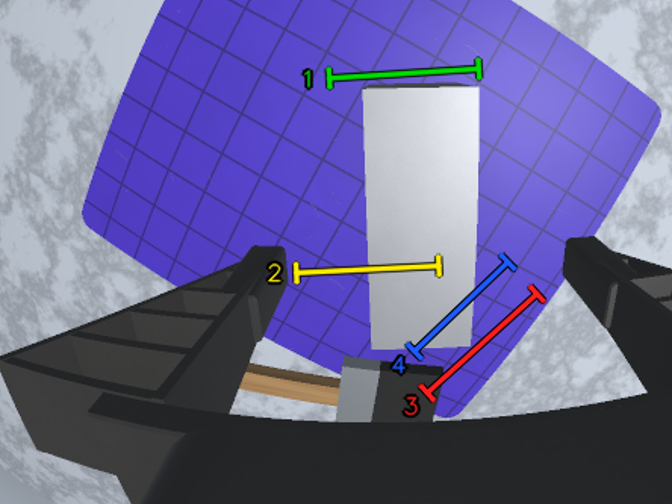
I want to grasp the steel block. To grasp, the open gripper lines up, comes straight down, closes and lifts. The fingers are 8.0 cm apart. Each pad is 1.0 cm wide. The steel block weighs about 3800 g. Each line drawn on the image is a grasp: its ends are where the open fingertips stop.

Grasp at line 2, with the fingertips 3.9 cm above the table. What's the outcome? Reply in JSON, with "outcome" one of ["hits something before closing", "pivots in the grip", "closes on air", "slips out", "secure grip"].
{"outcome": "hits something before closing"}
